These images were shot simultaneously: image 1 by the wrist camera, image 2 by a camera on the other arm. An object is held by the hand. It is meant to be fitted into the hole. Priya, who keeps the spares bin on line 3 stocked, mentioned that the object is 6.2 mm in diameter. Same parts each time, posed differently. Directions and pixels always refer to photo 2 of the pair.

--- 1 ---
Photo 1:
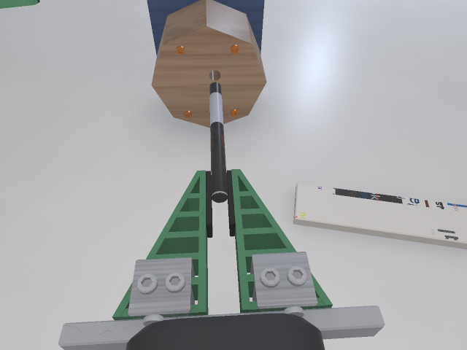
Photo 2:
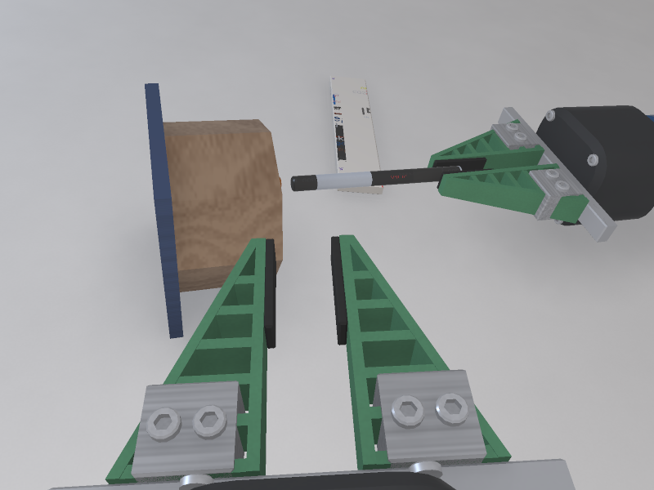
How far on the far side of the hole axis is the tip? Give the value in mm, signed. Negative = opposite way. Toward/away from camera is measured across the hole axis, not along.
0.0
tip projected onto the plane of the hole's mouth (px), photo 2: (265, 185)

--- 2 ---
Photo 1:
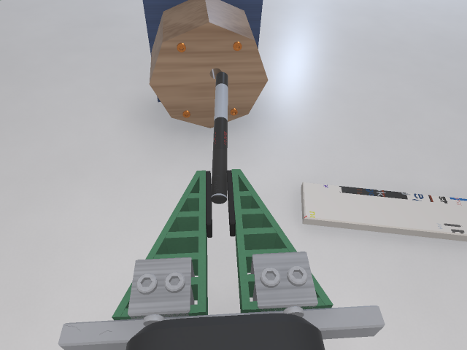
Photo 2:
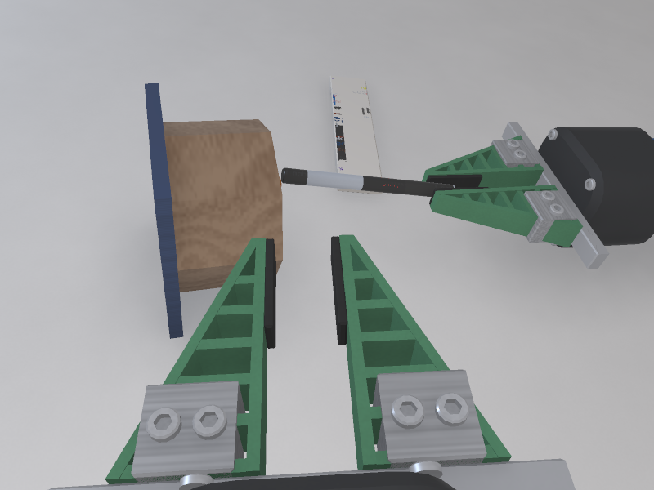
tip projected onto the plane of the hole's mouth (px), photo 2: (264, 176)

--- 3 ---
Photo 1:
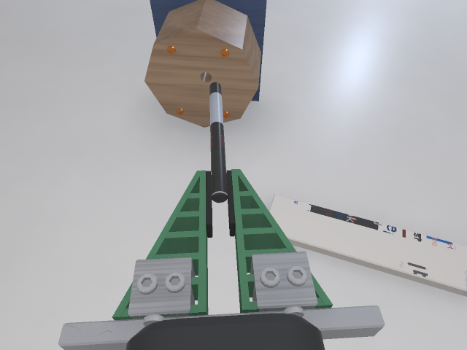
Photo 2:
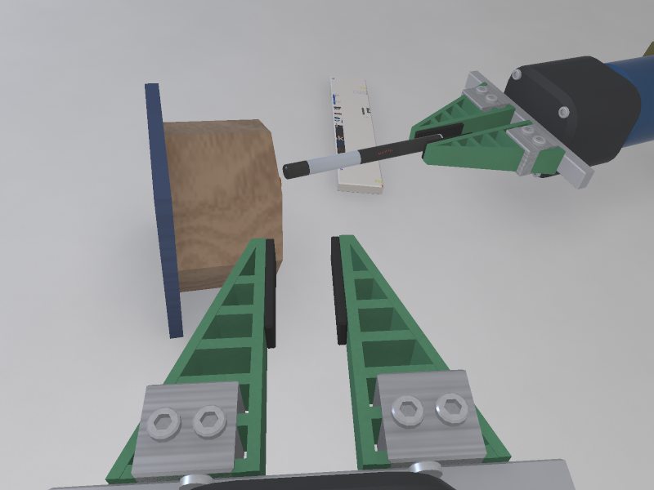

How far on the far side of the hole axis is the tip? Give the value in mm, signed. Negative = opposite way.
4.4
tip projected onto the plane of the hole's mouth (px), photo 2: (262, 173)

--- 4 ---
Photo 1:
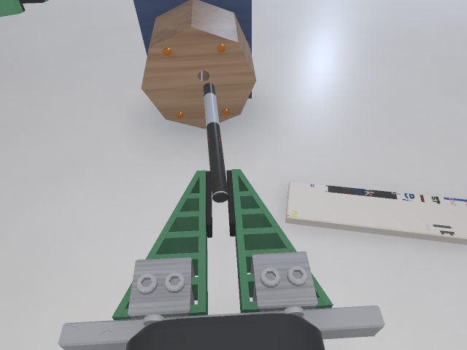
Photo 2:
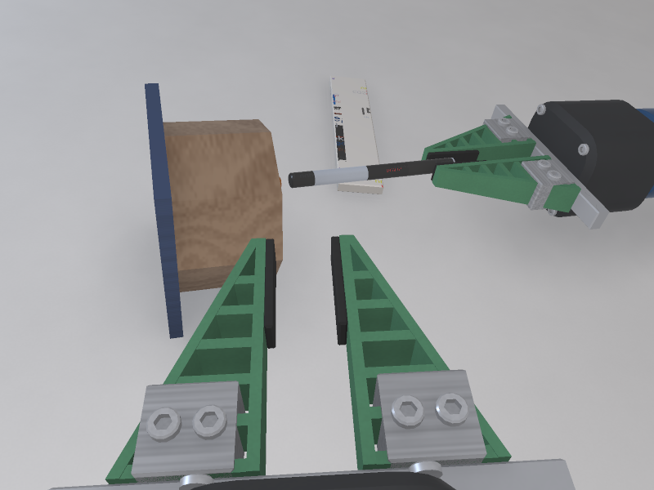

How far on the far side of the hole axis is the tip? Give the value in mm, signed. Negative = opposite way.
2.4
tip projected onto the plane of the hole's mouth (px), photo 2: (263, 182)

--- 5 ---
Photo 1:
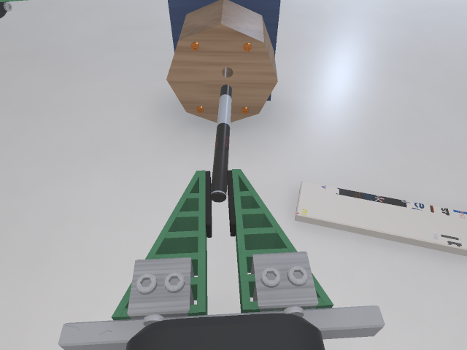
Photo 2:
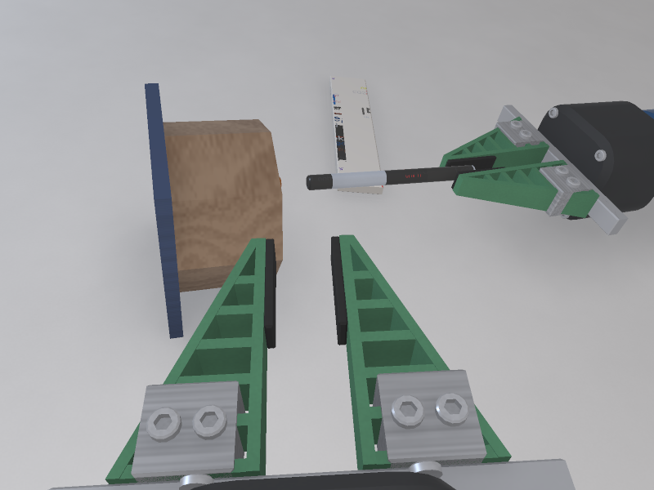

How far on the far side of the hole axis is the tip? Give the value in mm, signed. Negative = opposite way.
0.0
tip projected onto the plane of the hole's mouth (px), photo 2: (265, 185)
